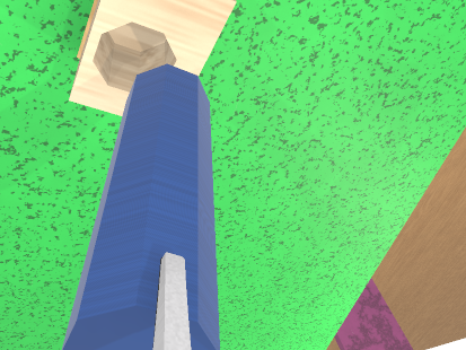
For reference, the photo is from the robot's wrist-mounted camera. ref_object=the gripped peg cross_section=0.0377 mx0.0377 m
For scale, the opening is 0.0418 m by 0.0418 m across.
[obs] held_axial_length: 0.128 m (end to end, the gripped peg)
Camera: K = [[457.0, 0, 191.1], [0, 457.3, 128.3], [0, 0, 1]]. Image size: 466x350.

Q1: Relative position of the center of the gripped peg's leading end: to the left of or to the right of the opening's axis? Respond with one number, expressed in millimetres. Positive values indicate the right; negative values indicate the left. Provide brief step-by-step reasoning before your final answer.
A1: Tip at [167, 101], opening at [134, 60]
Gap along the axis ≈ 34.2 mm
Pushed straight in, it lands at [167, 64]
Its miss has a component of 32.6 px to the right
Scale that way ≈ 1.85 px/mm
Offset = 32.6 / 1.85 = 17.6 mm
Answer: +17.6
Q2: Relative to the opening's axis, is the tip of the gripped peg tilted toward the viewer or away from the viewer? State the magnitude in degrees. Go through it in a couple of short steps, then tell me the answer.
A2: If it were straight, the gripped peg would be seen about 36° from end-on
It's seen about 31° from end-on
Its back end leans 36 - 31 = 5° toward the viewer, so its tip points away from the viewer
Answer: Away, 5 degrees
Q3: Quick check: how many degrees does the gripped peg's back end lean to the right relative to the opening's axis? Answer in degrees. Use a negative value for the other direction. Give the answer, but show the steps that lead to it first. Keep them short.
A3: Tip at [167, 101]
50 mm back along its center line: [161, 165]
If it were straight, that would be at [169, 174]
The difference has a component of 8.8 px to the left
At about 2.5 px/mm, that's 8.8 / 2.5 = 3.5 mm
Its back end leans asin(3.5 / 50) = 4° that way, so its tip points to the right
Answer: -4
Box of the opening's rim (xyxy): [93, 23, 174, 93]
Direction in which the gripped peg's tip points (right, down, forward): [0.01, -0.55, 0.83]
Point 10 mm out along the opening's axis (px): [133, 70]
